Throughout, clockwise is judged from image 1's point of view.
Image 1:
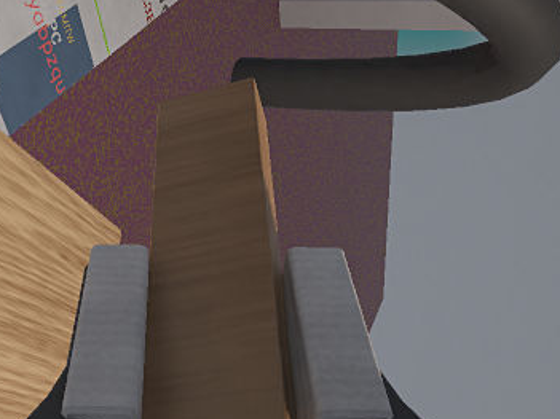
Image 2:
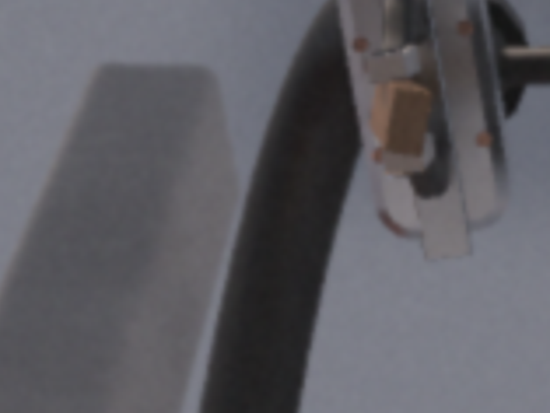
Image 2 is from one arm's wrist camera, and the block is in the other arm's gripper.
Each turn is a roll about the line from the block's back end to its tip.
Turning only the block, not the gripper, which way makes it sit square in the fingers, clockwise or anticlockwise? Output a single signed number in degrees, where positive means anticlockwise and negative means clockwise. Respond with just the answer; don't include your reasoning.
-19.0

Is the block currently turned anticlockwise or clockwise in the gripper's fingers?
anticlockwise
